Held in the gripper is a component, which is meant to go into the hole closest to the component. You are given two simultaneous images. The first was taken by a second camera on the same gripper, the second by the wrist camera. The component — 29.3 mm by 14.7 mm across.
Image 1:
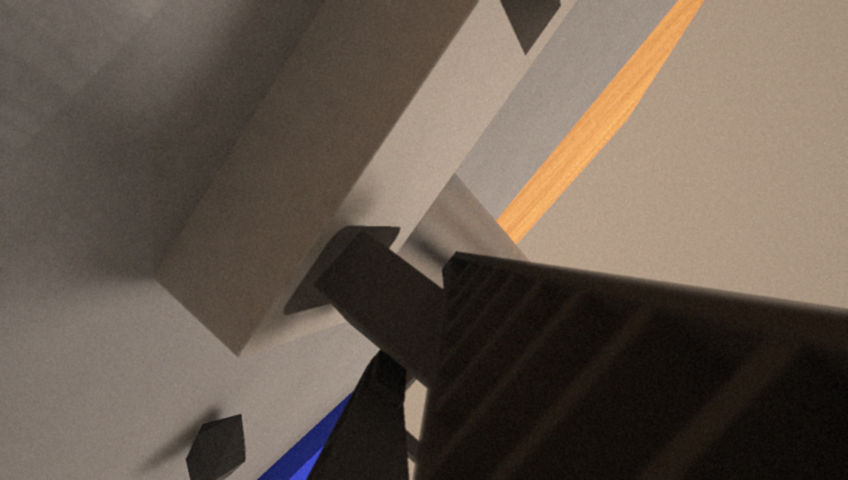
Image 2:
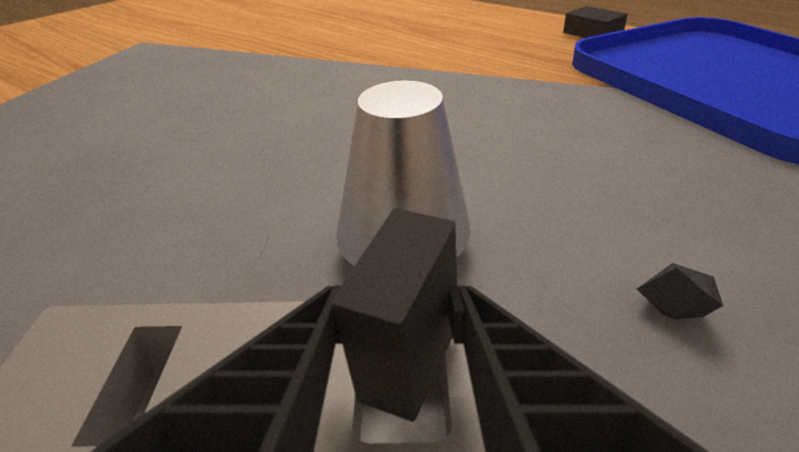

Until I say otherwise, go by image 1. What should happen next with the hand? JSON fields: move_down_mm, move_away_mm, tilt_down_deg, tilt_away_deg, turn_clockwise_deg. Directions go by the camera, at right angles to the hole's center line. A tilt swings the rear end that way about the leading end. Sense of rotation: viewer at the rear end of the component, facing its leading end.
{"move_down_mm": -1.2, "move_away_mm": -3.0, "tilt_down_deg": 1, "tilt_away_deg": 7, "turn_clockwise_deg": -24}
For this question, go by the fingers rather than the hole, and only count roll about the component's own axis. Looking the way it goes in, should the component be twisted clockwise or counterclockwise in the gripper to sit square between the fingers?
It should be twisted counterclockwise in the gripper.
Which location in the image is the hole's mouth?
(348, 266)
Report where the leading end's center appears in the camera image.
(355, 280)
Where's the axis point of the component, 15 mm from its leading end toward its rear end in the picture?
(407, 321)
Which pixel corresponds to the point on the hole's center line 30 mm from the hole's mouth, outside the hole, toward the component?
(457, 358)
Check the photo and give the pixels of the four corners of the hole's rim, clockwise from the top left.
(339, 225), (404, 226), (354, 297), (276, 318)
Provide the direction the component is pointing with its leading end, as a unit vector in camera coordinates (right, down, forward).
[-0.76, -0.55, 0.34]
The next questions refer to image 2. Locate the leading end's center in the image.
(410, 360)
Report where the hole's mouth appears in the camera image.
(401, 375)
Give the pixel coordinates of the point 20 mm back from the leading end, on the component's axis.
(403, 306)
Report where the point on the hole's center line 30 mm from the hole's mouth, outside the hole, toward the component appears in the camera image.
(398, 280)
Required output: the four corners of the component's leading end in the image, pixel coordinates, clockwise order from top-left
(406, 307), (459, 323), (414, 422), (355, 401)
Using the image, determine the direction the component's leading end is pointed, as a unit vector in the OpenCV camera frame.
[0.09, 0.74, 0.66]
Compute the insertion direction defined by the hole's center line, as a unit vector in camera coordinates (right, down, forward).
[0.03, 0.82, 0.58]
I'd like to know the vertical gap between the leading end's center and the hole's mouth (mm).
2
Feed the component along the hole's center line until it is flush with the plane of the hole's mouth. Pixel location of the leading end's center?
(410, 366)
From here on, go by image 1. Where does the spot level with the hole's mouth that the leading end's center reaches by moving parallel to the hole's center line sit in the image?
(347, 273)
